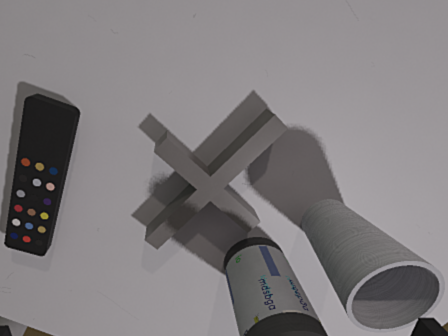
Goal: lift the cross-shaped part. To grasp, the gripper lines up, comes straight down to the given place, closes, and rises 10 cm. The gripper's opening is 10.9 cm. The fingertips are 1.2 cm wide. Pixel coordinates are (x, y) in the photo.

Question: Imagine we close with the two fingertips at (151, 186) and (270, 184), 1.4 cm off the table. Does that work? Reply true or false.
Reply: true
